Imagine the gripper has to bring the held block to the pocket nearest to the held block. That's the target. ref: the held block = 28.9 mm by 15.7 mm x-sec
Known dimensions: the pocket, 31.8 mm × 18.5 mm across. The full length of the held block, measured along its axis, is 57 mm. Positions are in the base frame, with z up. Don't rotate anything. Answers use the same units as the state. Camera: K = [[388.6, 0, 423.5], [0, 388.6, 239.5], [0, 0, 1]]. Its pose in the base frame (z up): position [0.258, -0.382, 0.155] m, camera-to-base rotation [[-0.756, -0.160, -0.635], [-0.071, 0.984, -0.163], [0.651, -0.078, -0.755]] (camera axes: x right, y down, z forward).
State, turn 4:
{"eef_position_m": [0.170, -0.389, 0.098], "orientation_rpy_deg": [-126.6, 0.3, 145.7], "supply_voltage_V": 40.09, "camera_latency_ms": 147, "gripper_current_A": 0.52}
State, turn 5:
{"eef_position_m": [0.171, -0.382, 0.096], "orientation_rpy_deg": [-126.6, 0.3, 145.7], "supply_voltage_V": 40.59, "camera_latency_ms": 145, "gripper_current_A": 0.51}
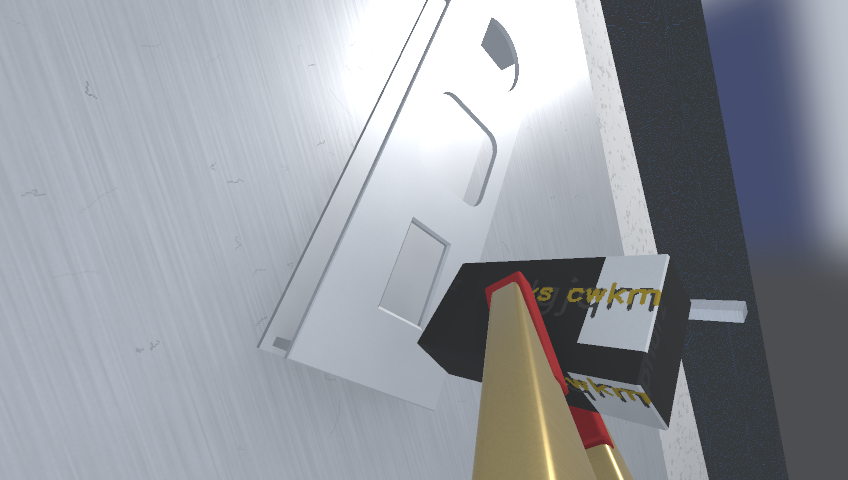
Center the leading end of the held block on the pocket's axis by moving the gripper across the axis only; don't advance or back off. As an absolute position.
[0.171, -0.395, 0.096]

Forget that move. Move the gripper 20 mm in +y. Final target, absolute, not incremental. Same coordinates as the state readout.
[0.171, -0.362, 0.096]

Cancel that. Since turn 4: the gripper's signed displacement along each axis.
[0.001, 0.007, -0.002]

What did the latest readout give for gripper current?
0.51 A
